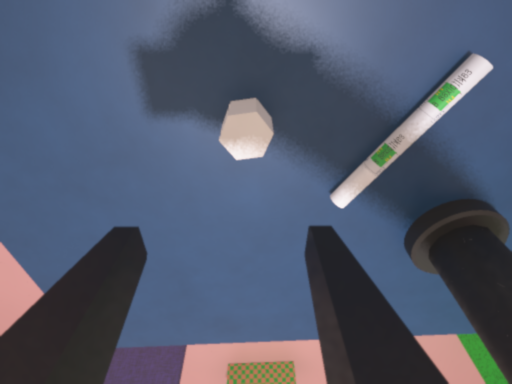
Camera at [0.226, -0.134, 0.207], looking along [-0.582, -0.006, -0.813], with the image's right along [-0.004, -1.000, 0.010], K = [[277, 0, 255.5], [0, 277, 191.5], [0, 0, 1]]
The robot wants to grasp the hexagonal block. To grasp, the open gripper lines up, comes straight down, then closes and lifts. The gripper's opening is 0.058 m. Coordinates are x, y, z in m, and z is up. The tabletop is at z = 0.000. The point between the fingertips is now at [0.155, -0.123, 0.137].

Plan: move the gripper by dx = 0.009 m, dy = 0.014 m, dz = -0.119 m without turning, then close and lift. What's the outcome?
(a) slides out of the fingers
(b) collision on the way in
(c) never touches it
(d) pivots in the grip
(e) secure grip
b

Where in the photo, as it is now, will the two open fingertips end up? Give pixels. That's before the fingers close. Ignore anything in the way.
[174, 105] and [259, 105]

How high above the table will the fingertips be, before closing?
0.018 m
